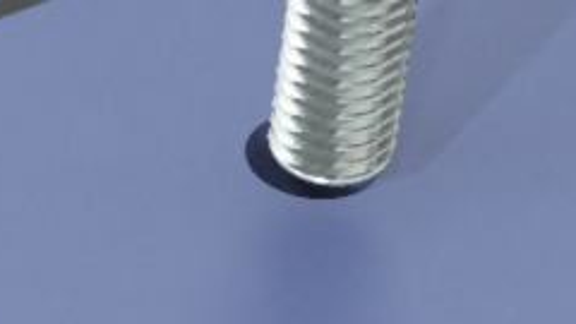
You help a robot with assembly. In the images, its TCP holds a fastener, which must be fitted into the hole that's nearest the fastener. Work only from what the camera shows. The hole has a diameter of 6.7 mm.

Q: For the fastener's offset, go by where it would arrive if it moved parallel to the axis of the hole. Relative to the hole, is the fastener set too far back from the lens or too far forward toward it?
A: Too far forward toward the lens, 3 mm.
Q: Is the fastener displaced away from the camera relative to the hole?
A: No
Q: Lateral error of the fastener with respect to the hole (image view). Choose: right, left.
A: Right
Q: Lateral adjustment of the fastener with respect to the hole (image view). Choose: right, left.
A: Left
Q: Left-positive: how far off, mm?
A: -1 mm
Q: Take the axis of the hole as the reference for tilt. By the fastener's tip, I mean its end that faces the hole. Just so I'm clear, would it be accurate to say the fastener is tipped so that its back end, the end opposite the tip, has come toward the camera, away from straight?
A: Yes
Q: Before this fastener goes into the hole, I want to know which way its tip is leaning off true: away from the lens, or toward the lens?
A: Away from the lens
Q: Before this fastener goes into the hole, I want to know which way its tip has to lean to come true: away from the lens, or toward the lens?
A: Toward the lens
